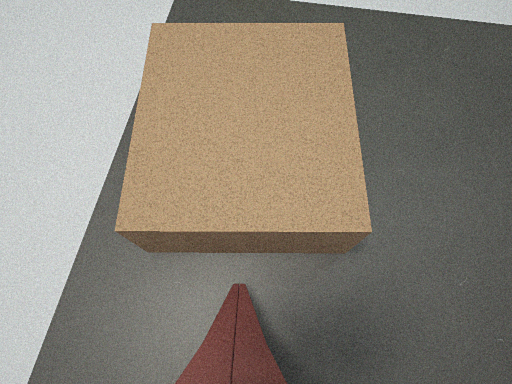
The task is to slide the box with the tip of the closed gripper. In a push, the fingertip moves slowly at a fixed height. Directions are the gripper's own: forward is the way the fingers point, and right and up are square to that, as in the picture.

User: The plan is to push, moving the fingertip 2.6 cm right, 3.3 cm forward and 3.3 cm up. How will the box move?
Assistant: It slides, and turns counterclockwise by about 15° (seen from above).
